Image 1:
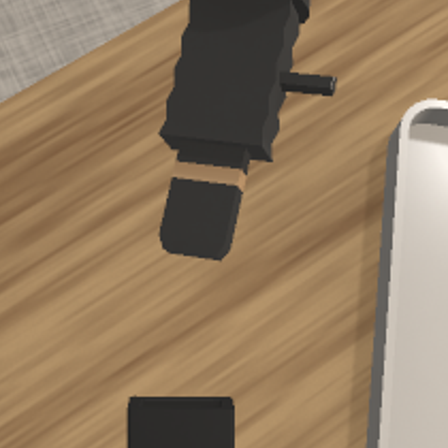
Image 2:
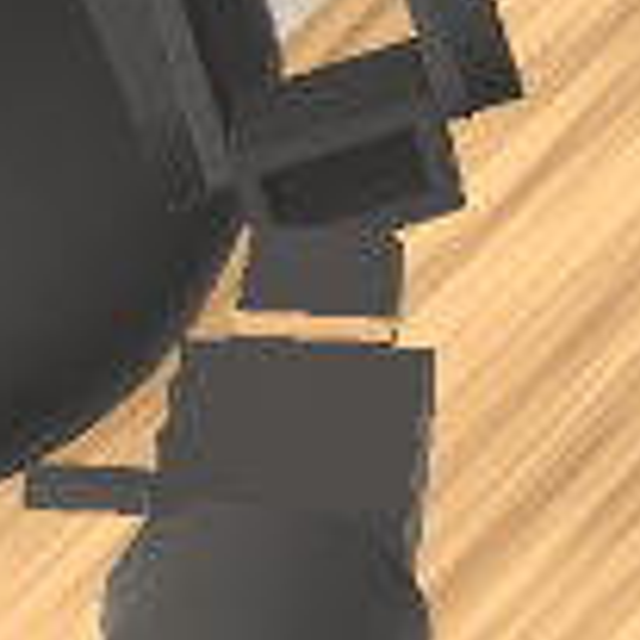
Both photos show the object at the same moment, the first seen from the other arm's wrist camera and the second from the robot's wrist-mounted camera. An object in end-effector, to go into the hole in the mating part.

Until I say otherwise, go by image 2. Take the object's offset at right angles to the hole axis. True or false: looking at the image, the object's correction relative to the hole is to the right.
True

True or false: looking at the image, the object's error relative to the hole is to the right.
False

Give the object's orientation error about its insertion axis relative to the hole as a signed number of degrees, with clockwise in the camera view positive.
18°

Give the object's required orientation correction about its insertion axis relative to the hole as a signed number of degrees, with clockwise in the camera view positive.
-18°

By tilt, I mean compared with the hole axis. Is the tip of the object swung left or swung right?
It's swung right.

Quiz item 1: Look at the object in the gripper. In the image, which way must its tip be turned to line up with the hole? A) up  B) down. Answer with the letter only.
B

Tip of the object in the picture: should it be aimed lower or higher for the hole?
lower

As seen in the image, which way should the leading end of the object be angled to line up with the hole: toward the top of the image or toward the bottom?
bottom
